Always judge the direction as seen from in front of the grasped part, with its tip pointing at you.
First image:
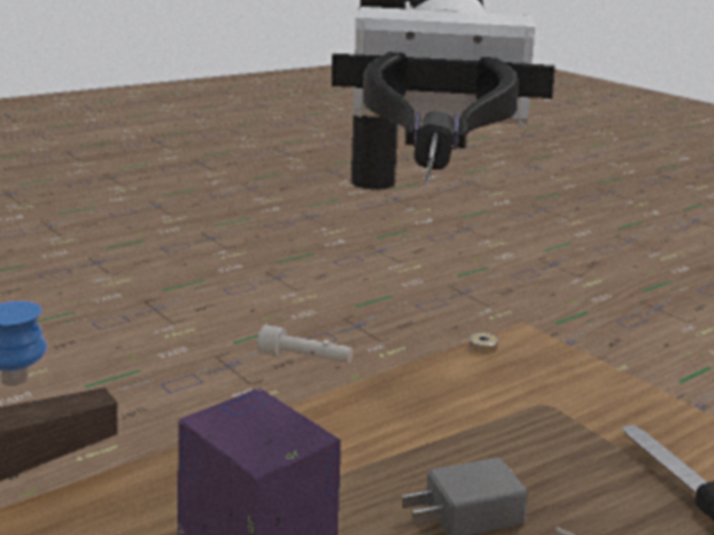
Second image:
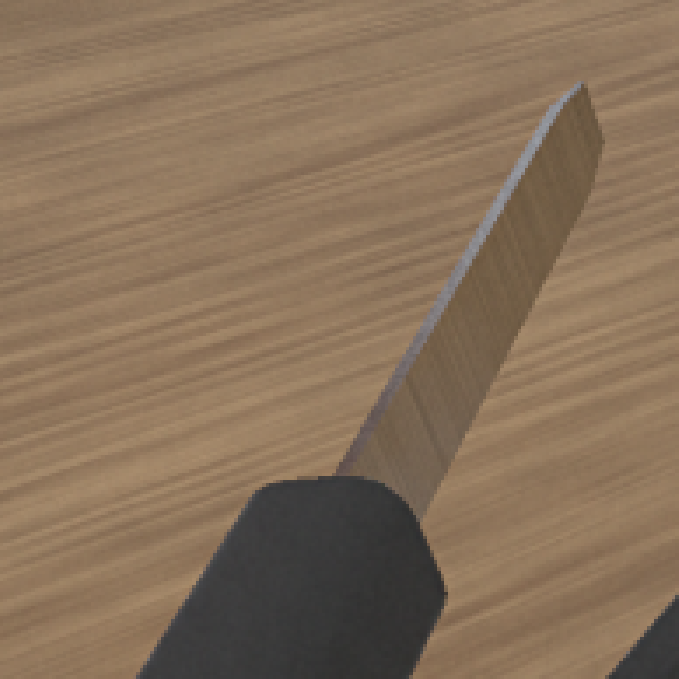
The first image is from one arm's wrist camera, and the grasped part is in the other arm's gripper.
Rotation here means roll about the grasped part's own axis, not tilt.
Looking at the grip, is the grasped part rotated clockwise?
Yes
